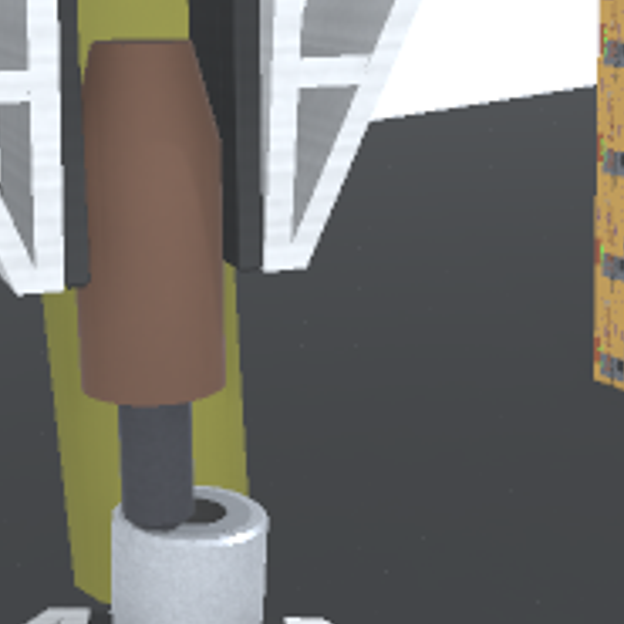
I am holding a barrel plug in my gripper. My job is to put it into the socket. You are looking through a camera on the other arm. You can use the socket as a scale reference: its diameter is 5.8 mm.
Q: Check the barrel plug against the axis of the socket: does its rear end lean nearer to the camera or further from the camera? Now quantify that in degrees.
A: 0 degrees
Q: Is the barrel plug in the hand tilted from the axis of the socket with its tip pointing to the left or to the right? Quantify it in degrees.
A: right, 3 degrees
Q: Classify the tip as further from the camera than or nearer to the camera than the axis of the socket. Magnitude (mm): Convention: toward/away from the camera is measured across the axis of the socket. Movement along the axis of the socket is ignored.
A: nearer, 3.5 mm
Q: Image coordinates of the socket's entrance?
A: (190, 511)
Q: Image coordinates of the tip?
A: (158, 521)
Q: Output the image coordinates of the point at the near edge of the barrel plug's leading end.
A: (158, 531)
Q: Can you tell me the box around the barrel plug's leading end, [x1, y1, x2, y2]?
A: [133, 512, 183, 531]
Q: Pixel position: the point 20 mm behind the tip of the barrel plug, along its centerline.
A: (149, 264)
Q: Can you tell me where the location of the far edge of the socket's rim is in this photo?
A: (190, 497)
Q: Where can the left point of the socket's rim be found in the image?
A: (153, 510)
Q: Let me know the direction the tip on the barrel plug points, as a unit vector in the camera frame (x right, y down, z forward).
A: [0.02, 0.96, 0.28]
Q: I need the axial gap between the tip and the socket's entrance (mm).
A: 0.5 mm
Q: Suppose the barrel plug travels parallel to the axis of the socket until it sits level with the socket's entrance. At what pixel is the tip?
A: (158, 527)
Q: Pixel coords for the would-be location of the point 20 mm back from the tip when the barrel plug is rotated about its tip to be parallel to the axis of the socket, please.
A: (166, 264)
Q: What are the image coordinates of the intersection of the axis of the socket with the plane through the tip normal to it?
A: (190, 505)
